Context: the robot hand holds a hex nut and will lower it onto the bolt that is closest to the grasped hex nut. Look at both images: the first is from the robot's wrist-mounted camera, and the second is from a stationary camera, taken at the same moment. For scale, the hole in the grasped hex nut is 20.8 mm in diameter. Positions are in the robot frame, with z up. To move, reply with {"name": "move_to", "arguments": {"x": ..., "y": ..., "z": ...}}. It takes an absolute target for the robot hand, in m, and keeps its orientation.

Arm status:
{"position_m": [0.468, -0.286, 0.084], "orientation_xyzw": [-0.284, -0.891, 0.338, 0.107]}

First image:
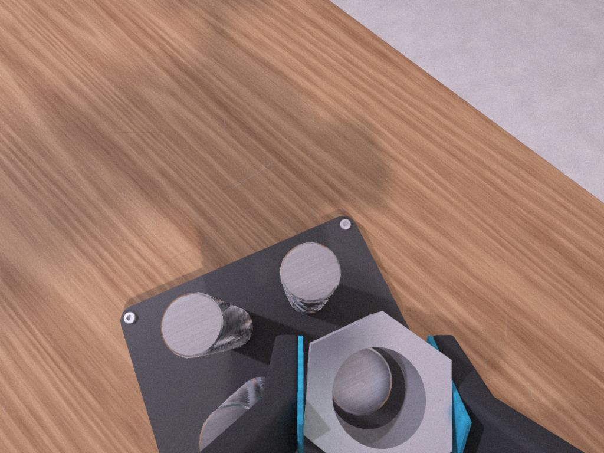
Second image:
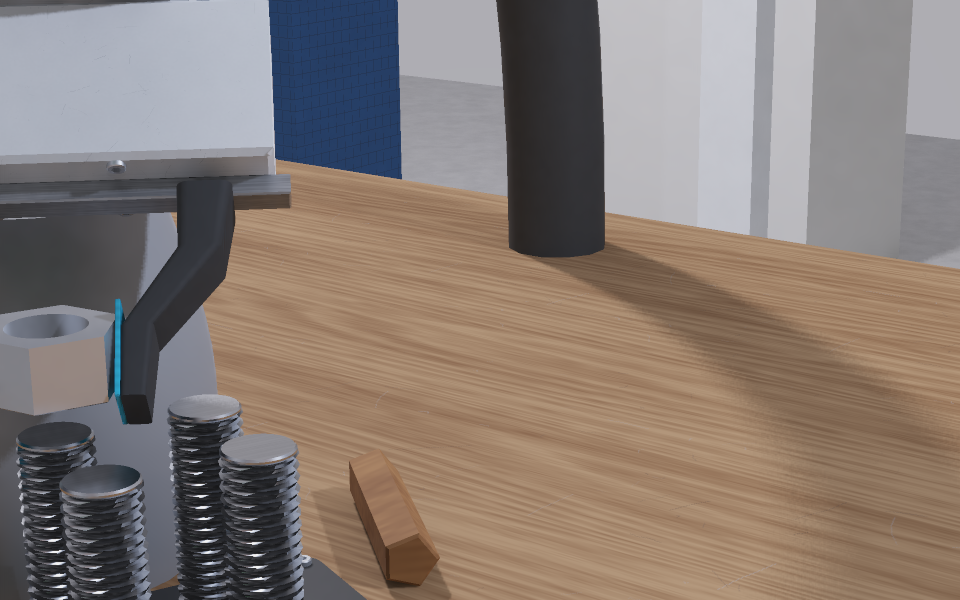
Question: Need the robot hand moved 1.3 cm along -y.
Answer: {"name": "move_to", "arguments": {"x": 0.468, "y": -0.299, "z": 0.084}}
